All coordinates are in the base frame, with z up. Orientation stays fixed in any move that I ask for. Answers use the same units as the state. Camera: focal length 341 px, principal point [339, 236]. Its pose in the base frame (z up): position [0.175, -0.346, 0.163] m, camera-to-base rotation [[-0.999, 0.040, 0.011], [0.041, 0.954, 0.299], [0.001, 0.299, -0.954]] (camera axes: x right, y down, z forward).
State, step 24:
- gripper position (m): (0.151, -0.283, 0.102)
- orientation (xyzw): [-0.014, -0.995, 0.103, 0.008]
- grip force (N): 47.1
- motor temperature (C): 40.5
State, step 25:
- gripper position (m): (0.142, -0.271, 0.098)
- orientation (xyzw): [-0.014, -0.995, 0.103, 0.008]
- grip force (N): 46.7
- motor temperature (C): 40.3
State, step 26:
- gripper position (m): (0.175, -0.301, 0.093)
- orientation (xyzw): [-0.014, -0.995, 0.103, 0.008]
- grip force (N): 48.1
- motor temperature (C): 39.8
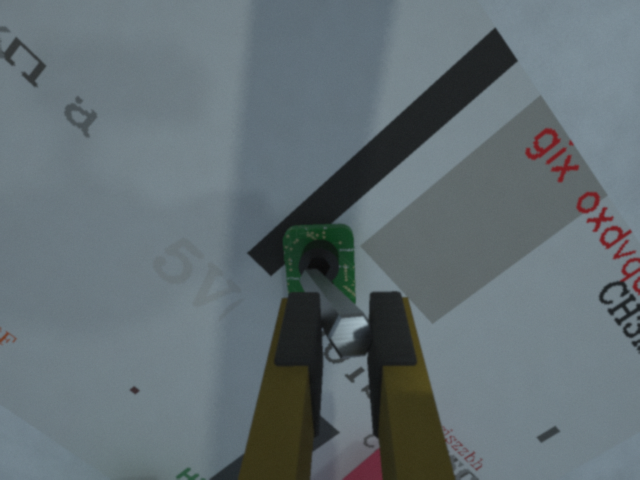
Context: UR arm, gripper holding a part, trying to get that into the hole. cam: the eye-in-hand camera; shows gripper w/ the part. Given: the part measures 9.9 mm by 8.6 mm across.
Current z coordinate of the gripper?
0.093
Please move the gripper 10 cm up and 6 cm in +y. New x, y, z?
(0.175, -0.241, 0.193)
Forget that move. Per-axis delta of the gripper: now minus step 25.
(0.033, -0.030, -0.005)
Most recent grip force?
48.1 N
